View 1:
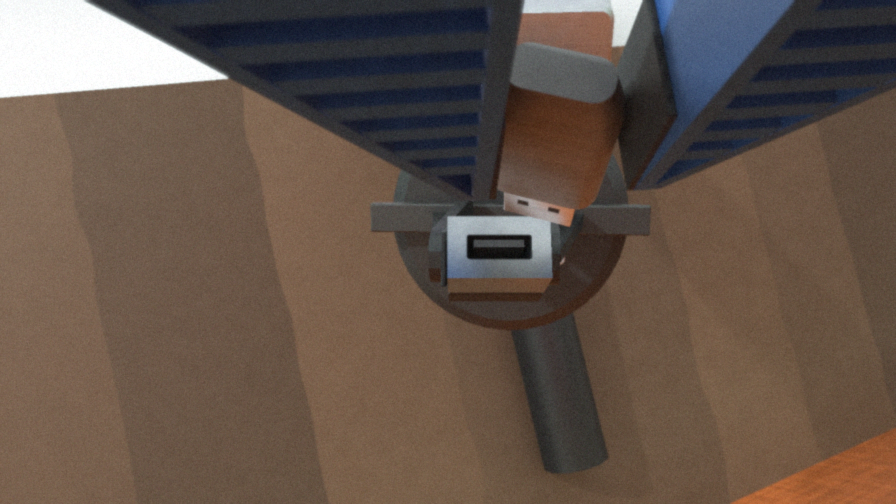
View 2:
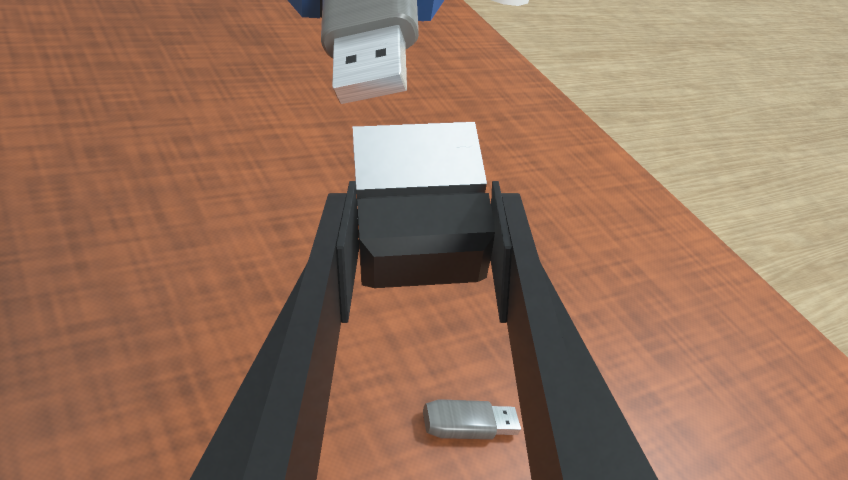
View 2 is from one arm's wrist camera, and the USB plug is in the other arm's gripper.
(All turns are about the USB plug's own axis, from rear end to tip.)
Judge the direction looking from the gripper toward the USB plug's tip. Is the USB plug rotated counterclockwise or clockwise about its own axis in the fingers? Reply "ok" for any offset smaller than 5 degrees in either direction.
clockwise
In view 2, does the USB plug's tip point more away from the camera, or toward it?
toward
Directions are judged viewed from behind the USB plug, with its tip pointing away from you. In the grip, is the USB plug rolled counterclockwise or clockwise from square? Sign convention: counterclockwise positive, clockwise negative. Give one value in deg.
-20.7
